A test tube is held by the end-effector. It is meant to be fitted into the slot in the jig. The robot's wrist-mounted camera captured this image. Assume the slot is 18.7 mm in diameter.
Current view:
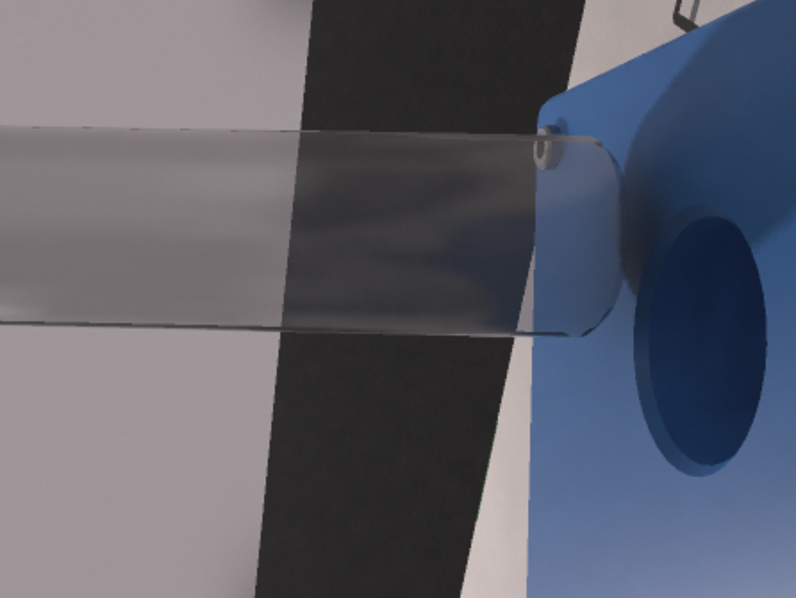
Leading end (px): (590, 237)
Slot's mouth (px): (692, 340)
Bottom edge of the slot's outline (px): (688, 463)
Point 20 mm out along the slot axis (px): (426, 334)
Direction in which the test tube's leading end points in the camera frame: [1.00, 0.02, -0.01]
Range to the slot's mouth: 10.0 cm
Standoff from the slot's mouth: 3.4 mm
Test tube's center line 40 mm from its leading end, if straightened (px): (118, 228)
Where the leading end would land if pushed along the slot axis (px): (631, 238)
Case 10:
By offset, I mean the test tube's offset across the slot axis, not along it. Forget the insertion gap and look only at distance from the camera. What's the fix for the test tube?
Move it toward the camera.
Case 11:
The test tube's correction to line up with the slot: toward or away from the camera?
Toward
